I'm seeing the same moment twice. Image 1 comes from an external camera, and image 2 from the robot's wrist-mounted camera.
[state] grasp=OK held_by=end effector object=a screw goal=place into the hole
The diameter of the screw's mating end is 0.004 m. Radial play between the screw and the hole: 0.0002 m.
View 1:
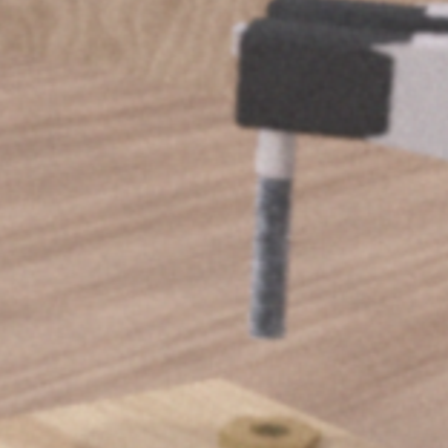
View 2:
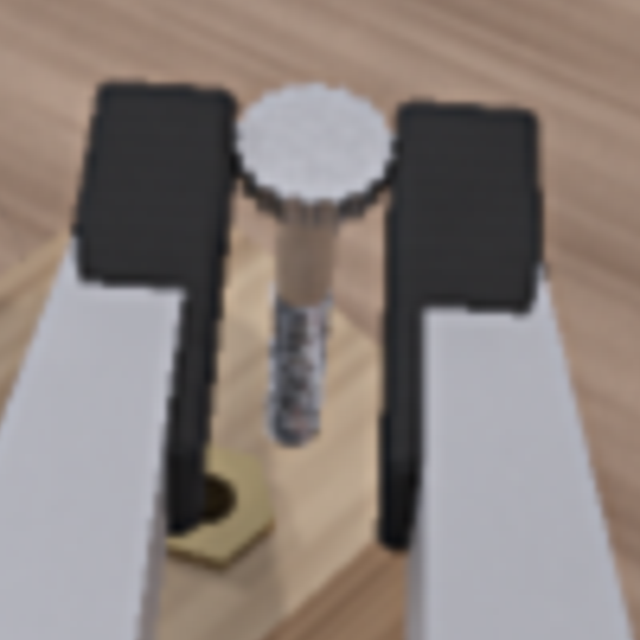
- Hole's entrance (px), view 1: [270, 430]
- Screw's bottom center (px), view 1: [266, 336]
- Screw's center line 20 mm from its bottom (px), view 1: [277, 142]
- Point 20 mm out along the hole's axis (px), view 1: [283, 237]
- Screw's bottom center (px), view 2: [292, 426]
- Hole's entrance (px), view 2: [208, 498]
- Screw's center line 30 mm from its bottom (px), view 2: [313, 152]
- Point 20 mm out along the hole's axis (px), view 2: [209, 343]
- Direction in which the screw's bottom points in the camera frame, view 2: [-0.03, 0.70, 0.72]
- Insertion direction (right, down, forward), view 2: [-0.02, 0.69, 0.72]
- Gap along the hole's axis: 0.0080 m
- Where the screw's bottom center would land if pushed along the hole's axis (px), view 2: [288, 484]
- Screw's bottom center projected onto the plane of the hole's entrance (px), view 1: [262, 410]
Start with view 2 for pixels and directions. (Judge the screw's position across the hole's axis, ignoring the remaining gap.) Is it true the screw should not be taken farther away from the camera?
Yes
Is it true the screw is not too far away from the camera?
No
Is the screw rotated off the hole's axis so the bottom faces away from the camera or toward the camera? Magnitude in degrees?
Toward, 1°
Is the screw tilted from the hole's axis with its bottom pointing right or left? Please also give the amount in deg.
0°
